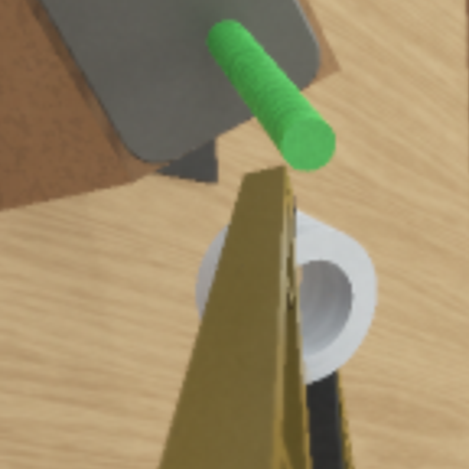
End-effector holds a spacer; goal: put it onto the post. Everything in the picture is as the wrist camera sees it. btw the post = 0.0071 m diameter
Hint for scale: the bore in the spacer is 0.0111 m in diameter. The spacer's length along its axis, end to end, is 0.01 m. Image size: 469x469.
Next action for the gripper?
Tilt the spacer's back end 19° left and 3° toward the bottom of the picture, pivoting on its leading end. Shift the spacer 0.0092 m right and 0.0109 m toward the top of the picture. Then slide it straight on.
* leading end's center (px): (261, 278)
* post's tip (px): (308, 145)
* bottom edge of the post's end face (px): (308, 171)
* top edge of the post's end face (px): (309, 118)
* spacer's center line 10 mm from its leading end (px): (309, 307)
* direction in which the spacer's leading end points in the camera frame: [-0.53, -0.22, 0.82]
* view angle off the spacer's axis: 37°
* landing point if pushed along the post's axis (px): (238, 231)
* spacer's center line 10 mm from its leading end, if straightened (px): (280, 316)
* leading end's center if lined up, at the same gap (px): (339, 184)
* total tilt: 19°
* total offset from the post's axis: 0.0142 m
